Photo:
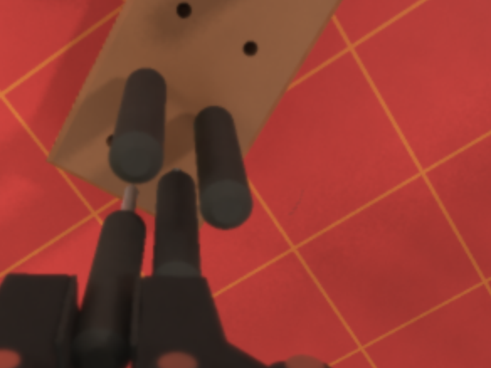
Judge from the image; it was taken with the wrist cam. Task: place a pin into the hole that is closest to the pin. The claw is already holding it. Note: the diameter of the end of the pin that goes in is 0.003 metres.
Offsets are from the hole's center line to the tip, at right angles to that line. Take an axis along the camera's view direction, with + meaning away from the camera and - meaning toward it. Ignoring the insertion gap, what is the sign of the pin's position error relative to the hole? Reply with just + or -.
+

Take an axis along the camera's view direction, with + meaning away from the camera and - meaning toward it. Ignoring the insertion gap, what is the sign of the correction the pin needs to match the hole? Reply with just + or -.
-

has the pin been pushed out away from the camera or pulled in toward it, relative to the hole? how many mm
pushed out away from the camera, 7 mm

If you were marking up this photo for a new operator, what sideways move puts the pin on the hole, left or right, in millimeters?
Left, 6 mm

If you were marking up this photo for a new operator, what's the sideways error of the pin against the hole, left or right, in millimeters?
Right, 6 mm
